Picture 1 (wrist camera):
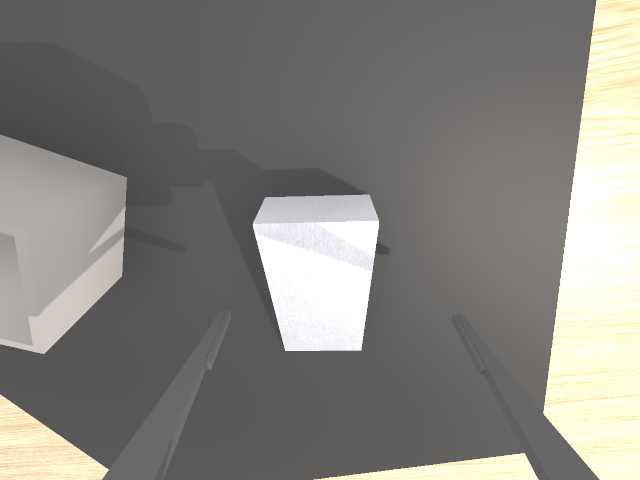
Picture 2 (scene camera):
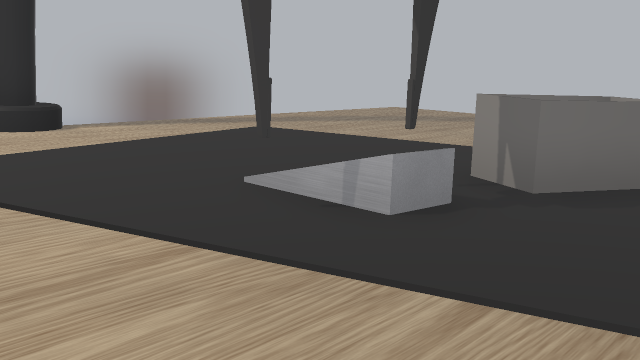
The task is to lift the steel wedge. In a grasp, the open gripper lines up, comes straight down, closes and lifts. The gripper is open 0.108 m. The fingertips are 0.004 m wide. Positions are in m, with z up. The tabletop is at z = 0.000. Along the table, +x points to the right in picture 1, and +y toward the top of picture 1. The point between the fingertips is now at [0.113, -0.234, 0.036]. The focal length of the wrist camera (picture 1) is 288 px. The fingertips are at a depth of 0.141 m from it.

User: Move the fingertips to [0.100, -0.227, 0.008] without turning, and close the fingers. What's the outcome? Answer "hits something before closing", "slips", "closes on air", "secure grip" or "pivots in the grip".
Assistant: secure grip

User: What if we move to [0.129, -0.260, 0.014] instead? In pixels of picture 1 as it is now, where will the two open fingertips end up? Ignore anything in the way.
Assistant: [274, 319] and [454, 322]
